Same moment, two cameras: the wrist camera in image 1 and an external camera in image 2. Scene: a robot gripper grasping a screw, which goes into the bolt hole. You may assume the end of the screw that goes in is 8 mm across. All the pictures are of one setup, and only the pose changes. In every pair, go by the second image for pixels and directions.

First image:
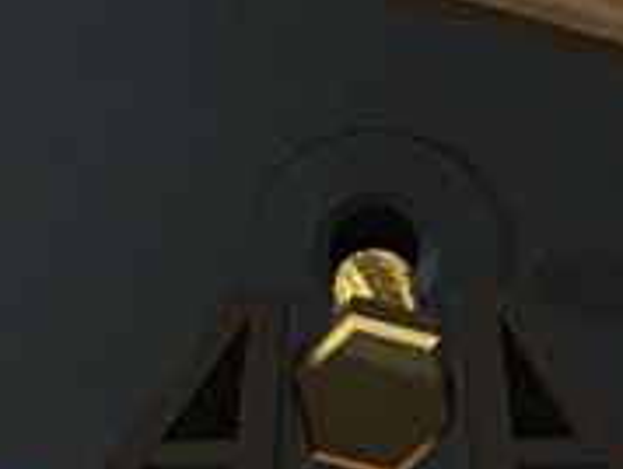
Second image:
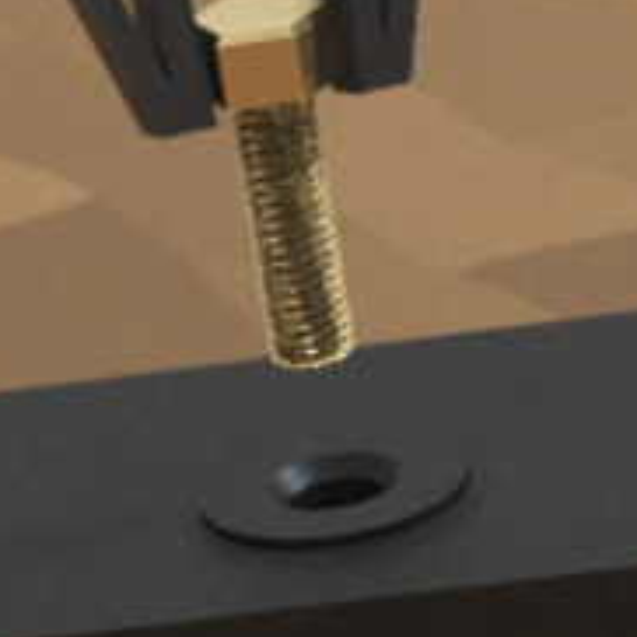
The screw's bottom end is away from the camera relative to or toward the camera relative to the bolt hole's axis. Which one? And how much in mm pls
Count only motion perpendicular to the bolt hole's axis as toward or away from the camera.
0.0 mm
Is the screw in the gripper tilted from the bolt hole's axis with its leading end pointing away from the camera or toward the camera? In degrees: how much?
0 degrees
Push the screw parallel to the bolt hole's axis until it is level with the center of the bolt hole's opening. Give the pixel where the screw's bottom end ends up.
(333, 480)

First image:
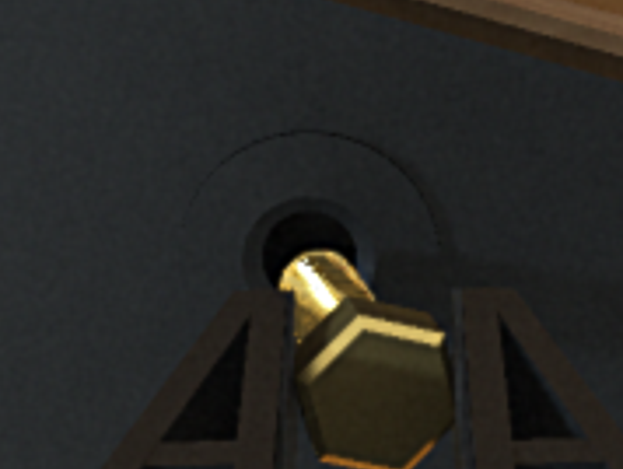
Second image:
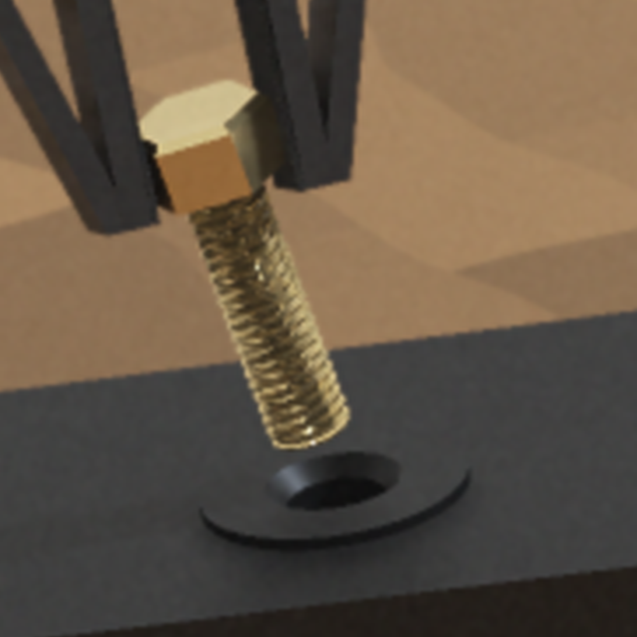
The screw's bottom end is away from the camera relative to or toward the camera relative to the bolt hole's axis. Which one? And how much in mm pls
Away, 1.2 mm
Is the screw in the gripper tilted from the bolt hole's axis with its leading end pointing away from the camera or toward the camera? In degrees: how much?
Away, 2 degrees
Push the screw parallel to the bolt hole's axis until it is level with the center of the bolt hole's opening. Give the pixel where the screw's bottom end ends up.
(319, 478)

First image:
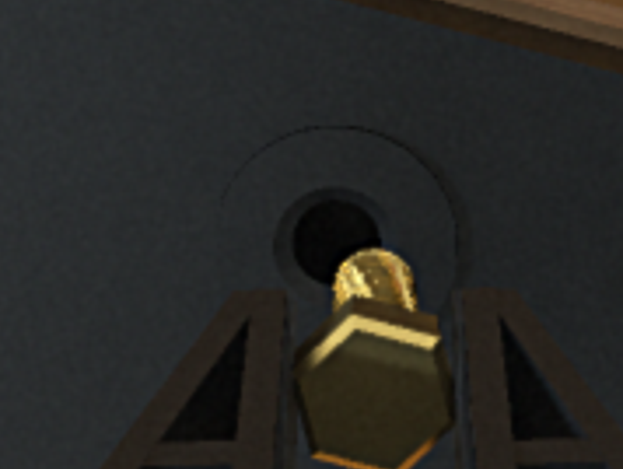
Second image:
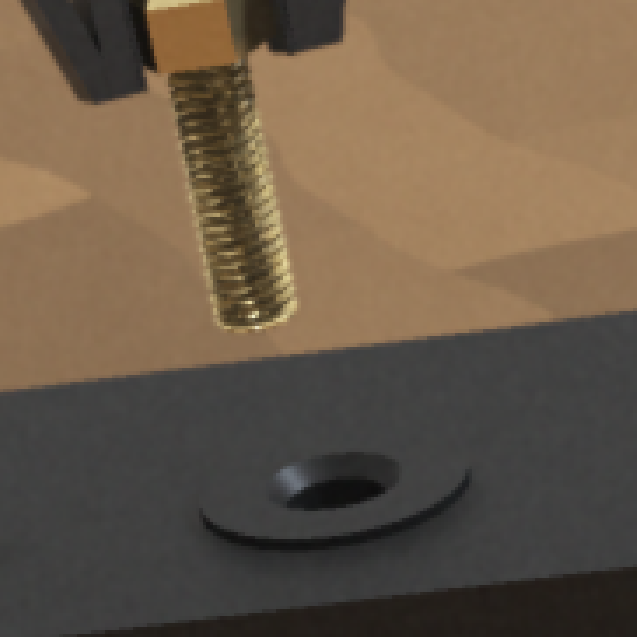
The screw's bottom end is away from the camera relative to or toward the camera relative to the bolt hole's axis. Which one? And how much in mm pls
Toward, 1.4 mm
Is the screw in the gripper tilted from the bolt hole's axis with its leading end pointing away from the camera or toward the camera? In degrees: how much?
0 degrees
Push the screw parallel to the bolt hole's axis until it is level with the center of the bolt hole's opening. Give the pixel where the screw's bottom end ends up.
(286, 494)

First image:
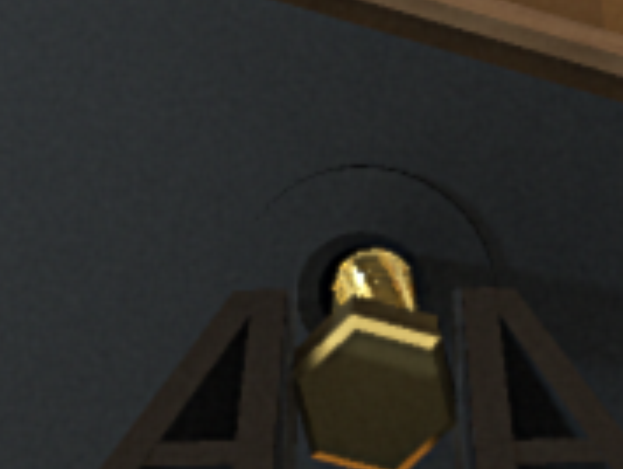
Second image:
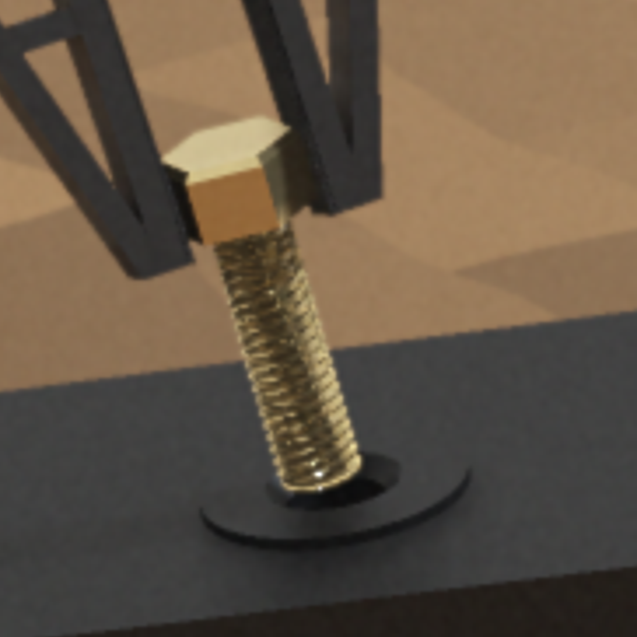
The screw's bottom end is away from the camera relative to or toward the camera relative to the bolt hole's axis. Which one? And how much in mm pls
Toward, 1.6 mm
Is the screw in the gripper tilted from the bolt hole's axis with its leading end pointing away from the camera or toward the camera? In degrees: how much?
Toward, 1 degree
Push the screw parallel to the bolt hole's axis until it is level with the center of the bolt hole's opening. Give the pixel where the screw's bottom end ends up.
(324, 489)

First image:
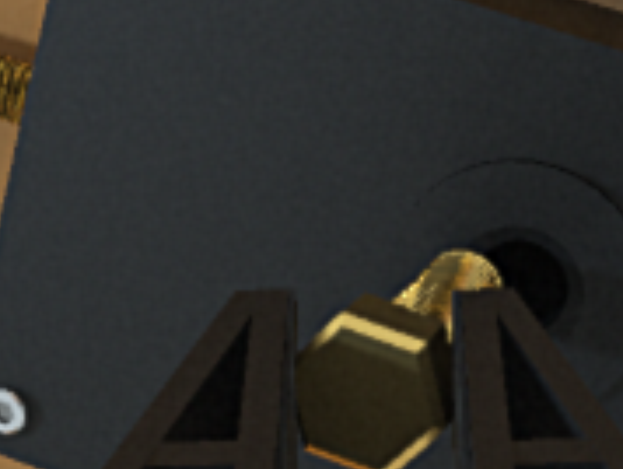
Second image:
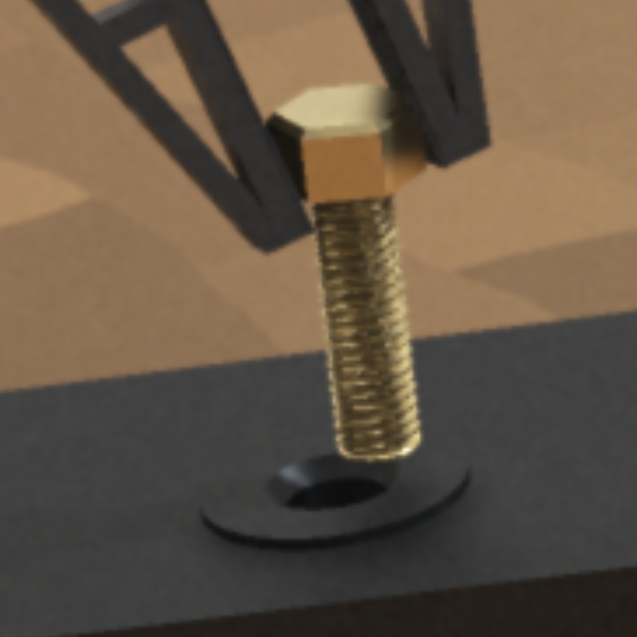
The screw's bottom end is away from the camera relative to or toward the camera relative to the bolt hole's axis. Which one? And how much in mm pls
Away, 0.2 mm
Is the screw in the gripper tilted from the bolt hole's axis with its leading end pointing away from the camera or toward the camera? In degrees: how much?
0 degrees
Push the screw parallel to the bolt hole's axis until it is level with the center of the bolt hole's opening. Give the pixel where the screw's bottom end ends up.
(383, 472)
